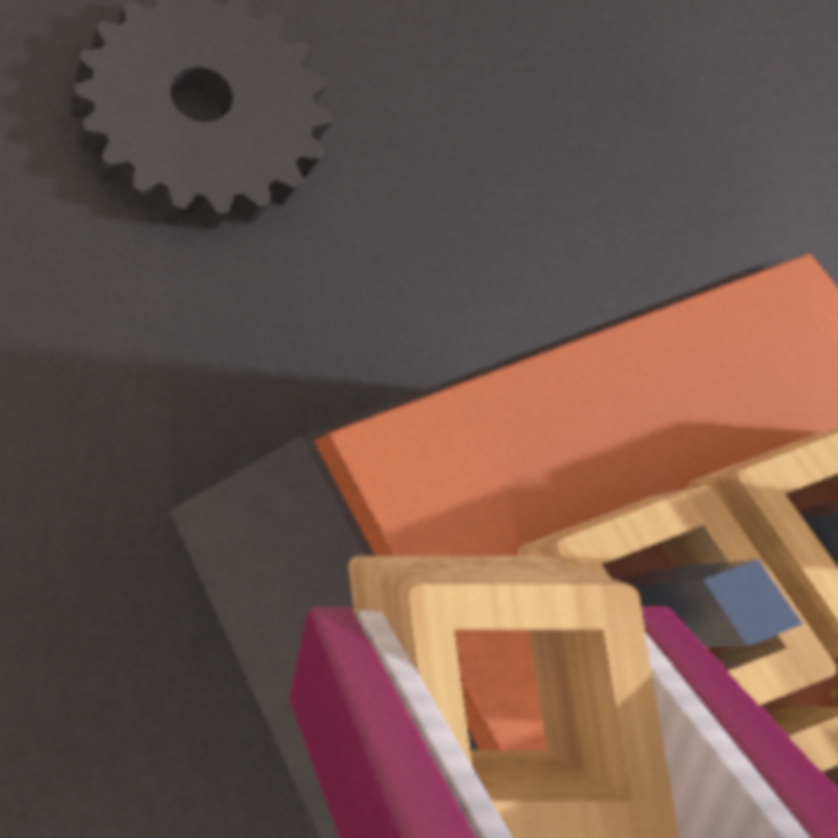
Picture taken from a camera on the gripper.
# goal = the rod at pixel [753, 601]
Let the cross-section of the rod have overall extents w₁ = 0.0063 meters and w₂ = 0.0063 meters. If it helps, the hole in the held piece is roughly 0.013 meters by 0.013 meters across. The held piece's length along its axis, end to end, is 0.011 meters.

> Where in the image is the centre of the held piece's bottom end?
[465, 671]
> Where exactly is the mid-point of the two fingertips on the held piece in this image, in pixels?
[476, 656]
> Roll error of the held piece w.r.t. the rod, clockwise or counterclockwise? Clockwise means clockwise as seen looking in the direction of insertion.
clockwise
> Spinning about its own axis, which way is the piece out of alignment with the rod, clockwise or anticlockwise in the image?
It's out clockwise.
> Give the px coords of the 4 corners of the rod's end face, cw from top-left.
[703, 579], [758, 558], [803, 624], [747, 646]
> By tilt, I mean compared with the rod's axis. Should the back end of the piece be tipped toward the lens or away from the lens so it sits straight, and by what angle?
Toward the lens, 7°
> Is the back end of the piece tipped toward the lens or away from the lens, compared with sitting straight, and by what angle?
Away from the lens, 7°
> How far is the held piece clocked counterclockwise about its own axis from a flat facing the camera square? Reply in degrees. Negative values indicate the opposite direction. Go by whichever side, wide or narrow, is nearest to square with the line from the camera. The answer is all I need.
29
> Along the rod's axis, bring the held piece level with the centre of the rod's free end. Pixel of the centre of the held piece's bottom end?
[412, 669]
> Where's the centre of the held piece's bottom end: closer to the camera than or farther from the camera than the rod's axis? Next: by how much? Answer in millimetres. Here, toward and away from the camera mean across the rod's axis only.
closer, 35.1 mm
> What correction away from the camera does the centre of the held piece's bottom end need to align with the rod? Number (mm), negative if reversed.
35.1
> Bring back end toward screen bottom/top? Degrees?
Toward screen top, 15°
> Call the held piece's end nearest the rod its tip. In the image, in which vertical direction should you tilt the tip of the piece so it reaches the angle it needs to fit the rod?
Down
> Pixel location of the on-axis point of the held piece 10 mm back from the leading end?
[533, 709]
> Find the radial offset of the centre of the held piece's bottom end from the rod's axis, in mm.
35.6 mm
